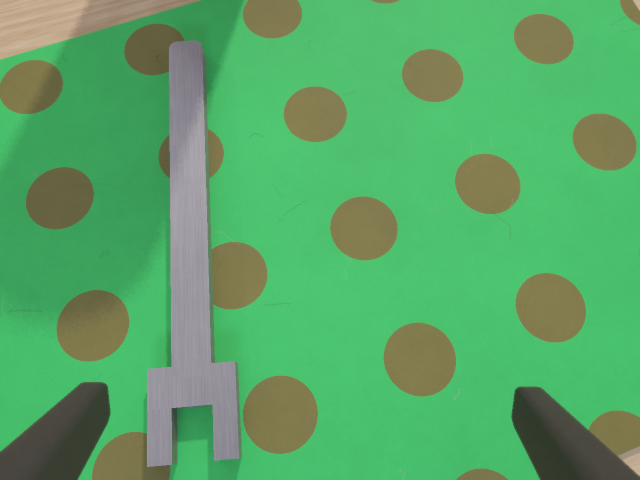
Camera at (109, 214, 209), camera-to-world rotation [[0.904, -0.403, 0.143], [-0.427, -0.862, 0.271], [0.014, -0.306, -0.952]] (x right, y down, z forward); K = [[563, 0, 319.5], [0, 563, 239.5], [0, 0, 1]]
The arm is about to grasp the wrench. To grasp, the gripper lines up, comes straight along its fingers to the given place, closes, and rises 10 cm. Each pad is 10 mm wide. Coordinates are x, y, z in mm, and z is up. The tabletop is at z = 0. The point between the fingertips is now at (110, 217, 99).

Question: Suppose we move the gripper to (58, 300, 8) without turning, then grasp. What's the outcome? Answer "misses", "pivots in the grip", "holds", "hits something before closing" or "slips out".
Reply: hits something before closing
